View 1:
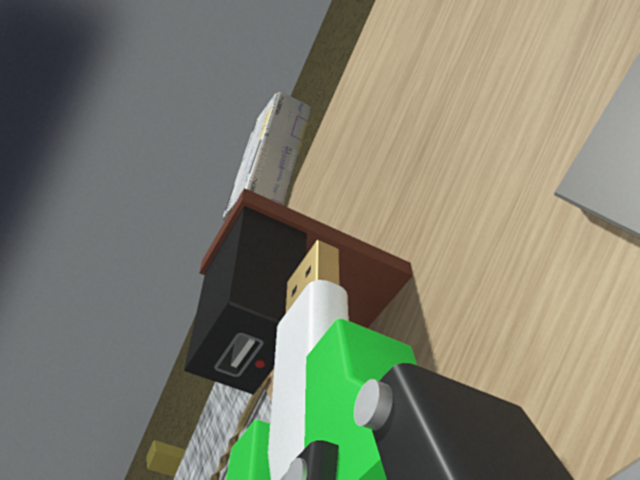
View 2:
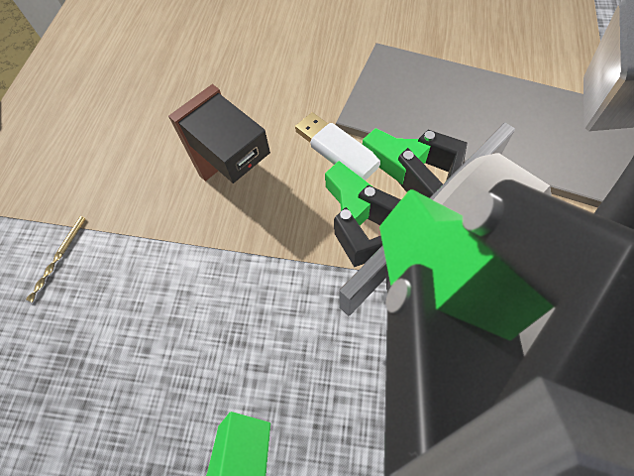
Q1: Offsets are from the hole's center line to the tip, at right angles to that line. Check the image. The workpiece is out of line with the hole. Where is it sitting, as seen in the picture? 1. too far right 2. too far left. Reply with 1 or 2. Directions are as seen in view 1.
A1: 1
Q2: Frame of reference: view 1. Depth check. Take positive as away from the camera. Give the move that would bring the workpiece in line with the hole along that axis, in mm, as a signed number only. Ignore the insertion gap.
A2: +31.1
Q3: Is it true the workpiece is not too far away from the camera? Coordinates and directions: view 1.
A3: Yes
